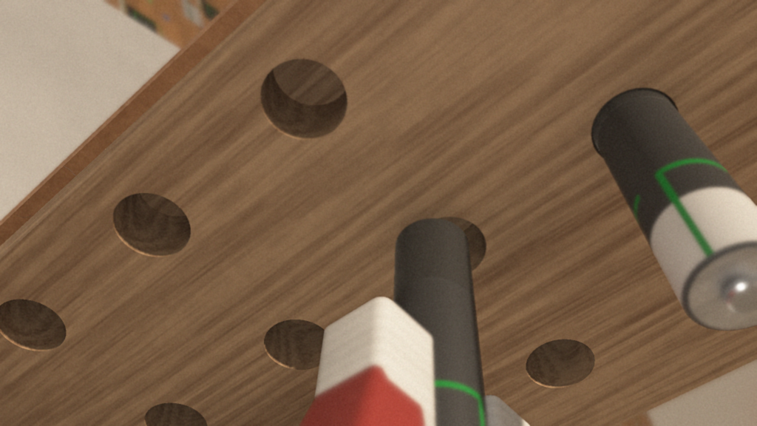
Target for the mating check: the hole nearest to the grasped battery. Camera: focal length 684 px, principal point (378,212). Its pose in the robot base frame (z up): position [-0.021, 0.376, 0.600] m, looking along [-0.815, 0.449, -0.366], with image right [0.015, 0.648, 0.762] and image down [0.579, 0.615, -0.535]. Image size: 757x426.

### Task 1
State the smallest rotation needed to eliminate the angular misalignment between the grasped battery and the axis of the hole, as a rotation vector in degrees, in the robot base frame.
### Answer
[0, -3, -1]

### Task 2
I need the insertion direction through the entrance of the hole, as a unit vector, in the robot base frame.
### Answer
[-1.00, 0.05, 0.00]

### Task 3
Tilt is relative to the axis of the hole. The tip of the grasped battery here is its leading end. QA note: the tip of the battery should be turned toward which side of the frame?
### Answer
Left

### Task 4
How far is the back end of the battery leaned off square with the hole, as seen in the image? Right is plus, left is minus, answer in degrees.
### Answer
-2°

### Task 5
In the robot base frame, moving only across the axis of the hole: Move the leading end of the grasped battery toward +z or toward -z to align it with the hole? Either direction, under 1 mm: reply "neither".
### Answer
neither

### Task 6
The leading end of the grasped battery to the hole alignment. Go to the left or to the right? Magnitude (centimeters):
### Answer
0.23 cm right

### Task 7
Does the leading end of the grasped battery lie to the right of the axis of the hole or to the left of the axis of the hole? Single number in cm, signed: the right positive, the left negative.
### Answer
-0.23

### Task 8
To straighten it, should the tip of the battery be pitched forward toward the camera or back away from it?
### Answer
The tip should be pitched back away from the camera.

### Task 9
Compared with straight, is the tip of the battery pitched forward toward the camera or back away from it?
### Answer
The tip is pitched forward toward the camera.

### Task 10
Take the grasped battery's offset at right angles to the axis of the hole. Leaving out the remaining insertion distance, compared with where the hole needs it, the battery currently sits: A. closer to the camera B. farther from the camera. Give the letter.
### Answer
A

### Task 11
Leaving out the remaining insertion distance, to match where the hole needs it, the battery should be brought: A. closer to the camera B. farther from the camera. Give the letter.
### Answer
B
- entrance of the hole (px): (447,248)
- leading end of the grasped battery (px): (431,246)
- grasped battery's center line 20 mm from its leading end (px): (435,350)
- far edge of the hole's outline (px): (450,278)
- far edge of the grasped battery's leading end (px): (434,272)
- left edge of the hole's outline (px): (409,252)
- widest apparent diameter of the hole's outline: 77 px
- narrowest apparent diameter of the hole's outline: 61 px
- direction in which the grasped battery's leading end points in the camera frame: [0.04, -0.59, 0.81]
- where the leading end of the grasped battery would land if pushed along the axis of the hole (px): (431,238)
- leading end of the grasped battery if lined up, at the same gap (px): (448,256)
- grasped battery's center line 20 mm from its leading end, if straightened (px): (439,345)
